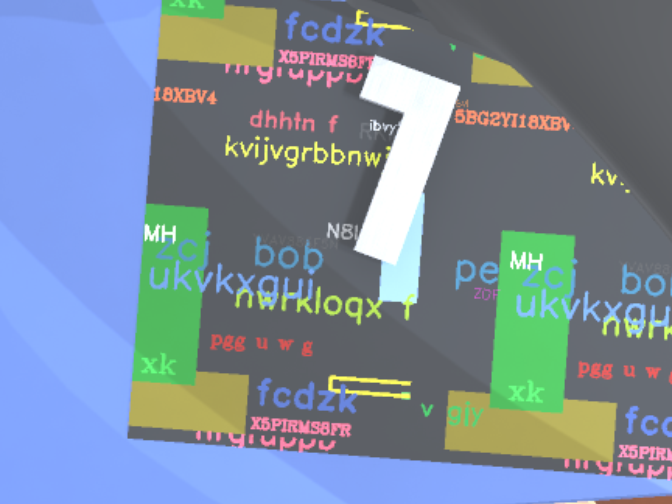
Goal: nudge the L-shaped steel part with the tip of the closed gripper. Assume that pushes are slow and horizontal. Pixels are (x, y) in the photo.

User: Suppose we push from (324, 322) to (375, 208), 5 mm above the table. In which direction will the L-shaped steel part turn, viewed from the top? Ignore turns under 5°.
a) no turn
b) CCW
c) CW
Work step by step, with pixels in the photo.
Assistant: In the photo, it goes mostly up.
The center of mass is at (403, 151).
The push's line passes through the center of mass.
Pushing up, through the center of mass, slides it with almost no turn.
Answer: a
